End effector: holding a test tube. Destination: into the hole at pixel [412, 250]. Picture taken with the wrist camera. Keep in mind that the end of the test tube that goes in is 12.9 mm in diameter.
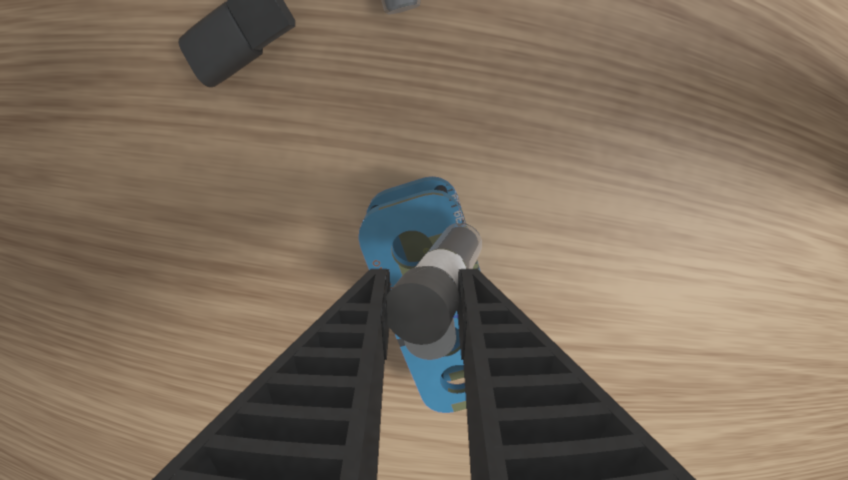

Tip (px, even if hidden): [462, 241]
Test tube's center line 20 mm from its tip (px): [446, 266]
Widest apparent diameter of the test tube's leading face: 37 px
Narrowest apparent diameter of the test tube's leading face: 34 px
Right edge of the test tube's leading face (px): [480, 242]
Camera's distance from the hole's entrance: 15.9 cm
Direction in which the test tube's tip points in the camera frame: [0.28, -0.33, 0.90]
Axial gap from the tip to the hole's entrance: 9.8 mm
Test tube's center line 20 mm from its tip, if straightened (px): [467, 267]
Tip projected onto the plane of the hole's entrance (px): [460, 231]
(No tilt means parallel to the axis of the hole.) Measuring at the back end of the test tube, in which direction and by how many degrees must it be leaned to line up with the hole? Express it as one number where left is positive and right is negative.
-17°
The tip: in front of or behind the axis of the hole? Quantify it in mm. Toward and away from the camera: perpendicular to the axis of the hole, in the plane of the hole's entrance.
In front, 5.4 mm
